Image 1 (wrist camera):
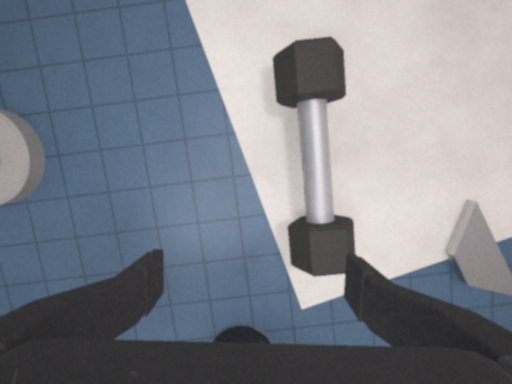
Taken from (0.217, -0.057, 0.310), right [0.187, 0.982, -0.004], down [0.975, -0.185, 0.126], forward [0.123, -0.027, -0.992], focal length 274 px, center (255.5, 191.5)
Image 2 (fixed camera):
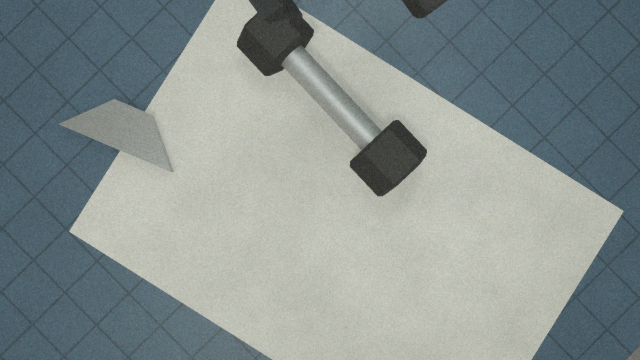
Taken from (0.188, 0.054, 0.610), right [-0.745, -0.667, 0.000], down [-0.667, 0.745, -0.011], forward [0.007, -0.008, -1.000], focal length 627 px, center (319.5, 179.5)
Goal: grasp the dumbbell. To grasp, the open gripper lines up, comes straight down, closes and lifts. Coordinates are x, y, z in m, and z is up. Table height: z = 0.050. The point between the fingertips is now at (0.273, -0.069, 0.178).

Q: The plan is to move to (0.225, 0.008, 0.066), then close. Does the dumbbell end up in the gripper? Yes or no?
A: Yes
